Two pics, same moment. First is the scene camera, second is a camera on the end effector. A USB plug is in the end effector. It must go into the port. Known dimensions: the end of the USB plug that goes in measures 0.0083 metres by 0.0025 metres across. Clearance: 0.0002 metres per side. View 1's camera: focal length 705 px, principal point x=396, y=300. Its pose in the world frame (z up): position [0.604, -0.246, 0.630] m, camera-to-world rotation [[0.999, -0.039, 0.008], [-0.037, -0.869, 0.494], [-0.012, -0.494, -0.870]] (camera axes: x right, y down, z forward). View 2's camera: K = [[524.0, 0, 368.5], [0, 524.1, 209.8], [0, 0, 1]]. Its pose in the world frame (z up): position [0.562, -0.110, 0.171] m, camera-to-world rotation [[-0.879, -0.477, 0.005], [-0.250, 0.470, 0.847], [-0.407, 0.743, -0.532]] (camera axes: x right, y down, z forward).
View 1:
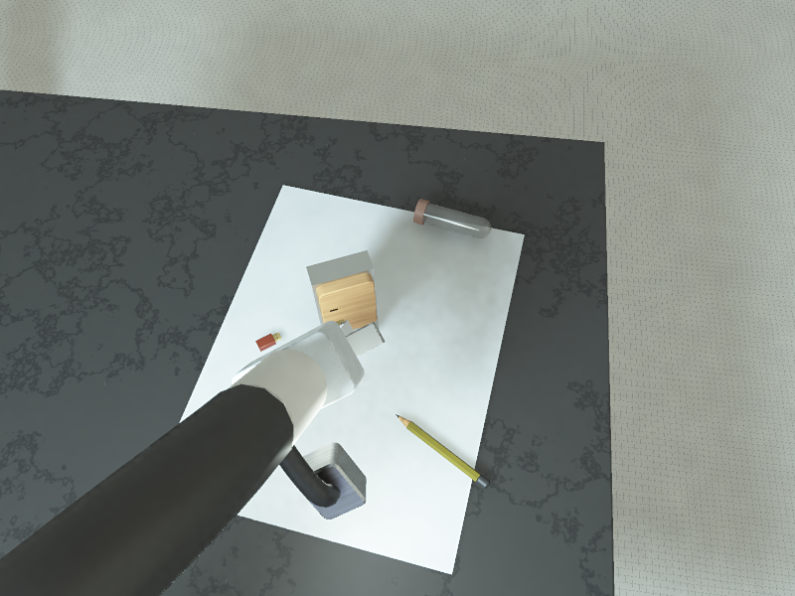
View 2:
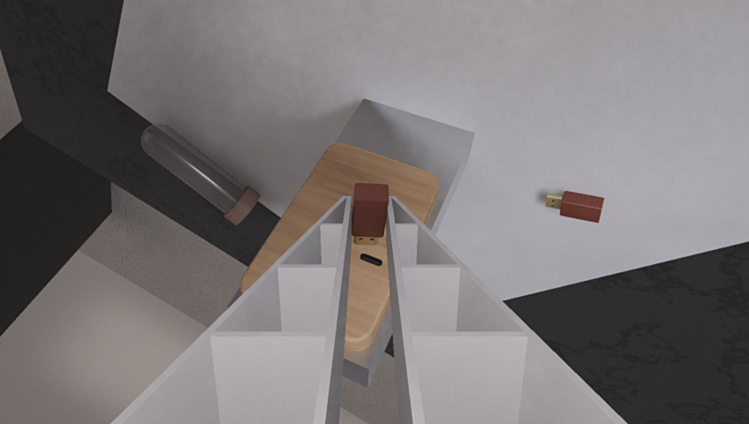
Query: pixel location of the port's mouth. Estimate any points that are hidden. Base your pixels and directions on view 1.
x=334, y=310
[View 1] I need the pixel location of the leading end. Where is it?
x=339, y=320
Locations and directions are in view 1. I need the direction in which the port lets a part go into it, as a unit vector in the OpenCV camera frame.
[-0.30, -0.83, 0.47]
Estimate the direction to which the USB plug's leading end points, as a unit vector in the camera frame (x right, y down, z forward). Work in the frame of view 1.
[-0.29, -0.89, 0.34]
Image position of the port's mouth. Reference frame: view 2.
x=371, y=259
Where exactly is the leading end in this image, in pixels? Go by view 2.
x=365, y=242
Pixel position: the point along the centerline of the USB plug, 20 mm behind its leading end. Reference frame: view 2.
x=370, y=201
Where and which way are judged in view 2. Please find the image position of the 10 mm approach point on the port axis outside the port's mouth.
x=371, y=244
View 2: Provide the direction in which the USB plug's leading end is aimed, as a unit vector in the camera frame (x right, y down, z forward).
[-0.08, 0.68, 0.73]
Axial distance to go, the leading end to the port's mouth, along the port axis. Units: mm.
12.6 mm
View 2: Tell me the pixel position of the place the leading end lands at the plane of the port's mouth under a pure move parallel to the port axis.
x=365, y=261
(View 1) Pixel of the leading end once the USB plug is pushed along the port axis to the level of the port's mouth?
x=335, y=308
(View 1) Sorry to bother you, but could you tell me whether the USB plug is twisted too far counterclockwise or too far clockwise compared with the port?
Counterclockwise
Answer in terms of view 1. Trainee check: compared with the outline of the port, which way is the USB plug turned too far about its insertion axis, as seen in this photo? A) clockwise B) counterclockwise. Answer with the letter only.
B
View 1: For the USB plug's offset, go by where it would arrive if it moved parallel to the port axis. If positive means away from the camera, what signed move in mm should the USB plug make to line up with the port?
+1.4 mm
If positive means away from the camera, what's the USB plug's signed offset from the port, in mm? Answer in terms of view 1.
-1.4 mm
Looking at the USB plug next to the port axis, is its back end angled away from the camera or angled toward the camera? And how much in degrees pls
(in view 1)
Away, 8°
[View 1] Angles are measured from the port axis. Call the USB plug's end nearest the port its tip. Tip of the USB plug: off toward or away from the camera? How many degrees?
Toward, 8°
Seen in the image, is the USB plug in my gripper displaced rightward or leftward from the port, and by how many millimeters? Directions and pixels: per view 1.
Rightward, 1.5 mm
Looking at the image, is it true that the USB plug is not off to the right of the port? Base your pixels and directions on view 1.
No
